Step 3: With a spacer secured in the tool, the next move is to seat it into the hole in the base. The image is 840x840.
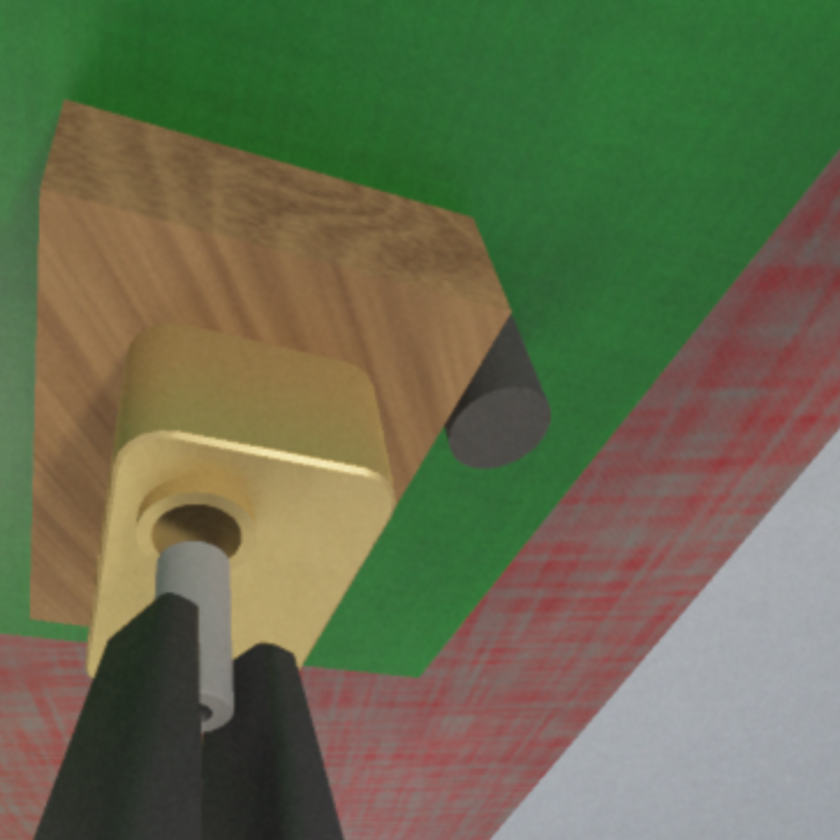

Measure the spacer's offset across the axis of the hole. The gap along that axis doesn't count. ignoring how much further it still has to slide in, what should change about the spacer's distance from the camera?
make it closer
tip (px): [193, 567]
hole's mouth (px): [196, 537]
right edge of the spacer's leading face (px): [230, 568]
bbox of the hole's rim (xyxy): [151, 504, 241, 568]
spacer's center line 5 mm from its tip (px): [192, 590]
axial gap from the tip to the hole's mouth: 5.5 mm
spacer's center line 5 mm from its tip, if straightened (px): [192, 590]
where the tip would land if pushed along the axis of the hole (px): [193, 543]
